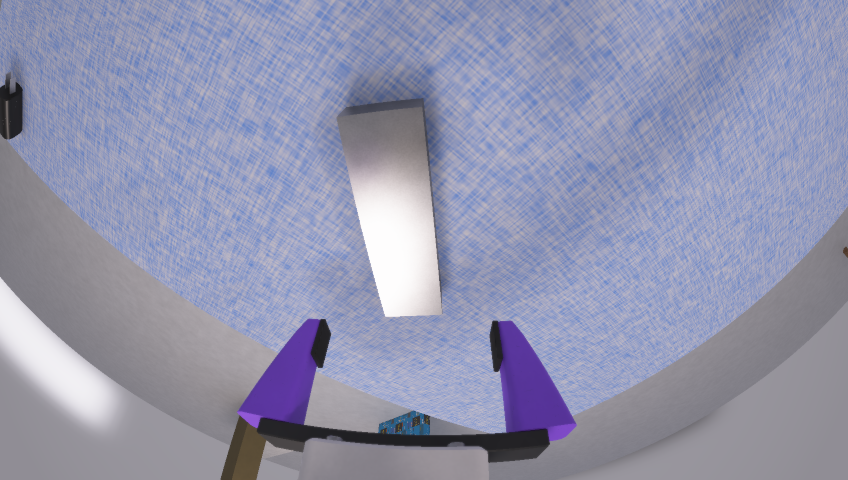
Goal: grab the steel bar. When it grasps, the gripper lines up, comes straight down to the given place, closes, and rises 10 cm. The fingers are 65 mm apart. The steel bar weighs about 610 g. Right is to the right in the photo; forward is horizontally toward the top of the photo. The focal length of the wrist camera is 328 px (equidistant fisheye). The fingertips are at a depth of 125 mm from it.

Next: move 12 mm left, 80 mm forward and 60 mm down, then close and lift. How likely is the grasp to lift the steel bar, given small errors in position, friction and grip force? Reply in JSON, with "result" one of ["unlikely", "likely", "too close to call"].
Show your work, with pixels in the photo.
Open fingertips: (311, 89) and (462, 80)
Their height above the table: 11 mm
Way in: clear.
Between the pads: nothing. They close 5 mm to the side of it.
Answer: {"result": "unlikely"}

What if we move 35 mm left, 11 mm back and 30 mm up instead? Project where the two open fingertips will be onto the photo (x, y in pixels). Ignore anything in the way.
(241, 389) and (396, 408)

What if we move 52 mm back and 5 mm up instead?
(349, 392) and (475, 395)
